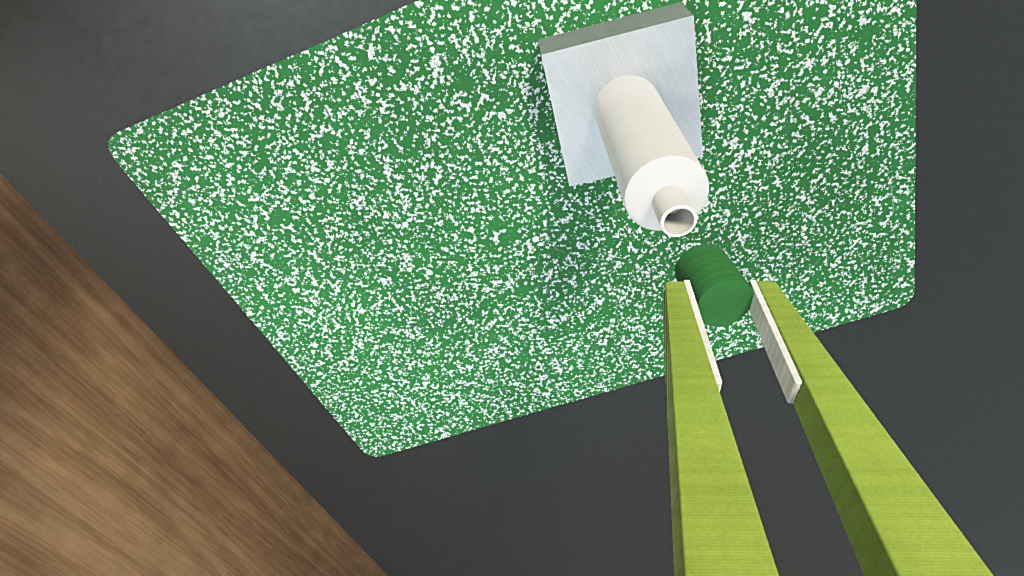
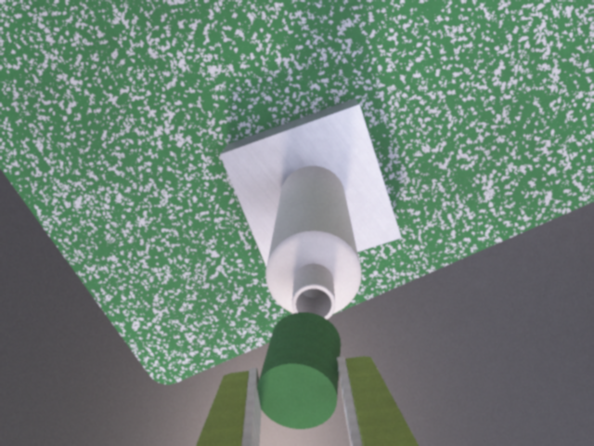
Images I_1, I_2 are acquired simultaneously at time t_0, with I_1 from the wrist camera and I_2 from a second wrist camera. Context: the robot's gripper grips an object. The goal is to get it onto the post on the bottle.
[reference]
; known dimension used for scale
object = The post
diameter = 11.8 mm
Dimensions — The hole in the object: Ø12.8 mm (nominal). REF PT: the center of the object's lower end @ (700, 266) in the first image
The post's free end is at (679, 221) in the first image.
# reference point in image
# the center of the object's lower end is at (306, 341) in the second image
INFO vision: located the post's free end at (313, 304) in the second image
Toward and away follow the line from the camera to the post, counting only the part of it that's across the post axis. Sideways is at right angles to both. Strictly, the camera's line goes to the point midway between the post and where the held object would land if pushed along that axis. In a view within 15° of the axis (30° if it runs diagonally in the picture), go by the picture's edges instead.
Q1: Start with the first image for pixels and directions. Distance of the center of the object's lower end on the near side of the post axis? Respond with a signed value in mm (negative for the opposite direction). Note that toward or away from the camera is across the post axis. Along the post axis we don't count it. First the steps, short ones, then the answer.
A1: The first image: leading end at (700, 266), post at (679, 221)
The second image: leading end at (306, 341), post at (313, 304)
Let g be the gap along the axis, d the offset away from the first image's camera, and s the offset to the right in the first image
s ≈ 0.2 mm
In the first image it looks 14.5 mm out along the axis: 0.57 g + 0.82 d = 14.5
In the second image it looks 8.2 mm out along the axis: 0.49 g - 0.72 d + 0.49 s = 8.2
Solving: g = 21.0 mm, d = 3.1 mm
Answer: -3.1
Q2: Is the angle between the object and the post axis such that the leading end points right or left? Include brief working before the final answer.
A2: Leading end at (700, 266)
10 mm back along its center line: (713, 285)
If it were straight, that would be at (709, 286)
The difference has a component of 3.6 px right
At about 3.71 px/mm, that's 3.6 / 3.71 = 1.0 mm
Its back end leans asin(1.0 / 10) = 6° that way, so its leading end points left
Answer: Left
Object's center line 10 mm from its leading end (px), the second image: (301, 369)
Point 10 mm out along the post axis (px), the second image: (313, 324)
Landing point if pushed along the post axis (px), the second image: (306, 296)
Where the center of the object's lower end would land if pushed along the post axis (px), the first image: (682, 228)
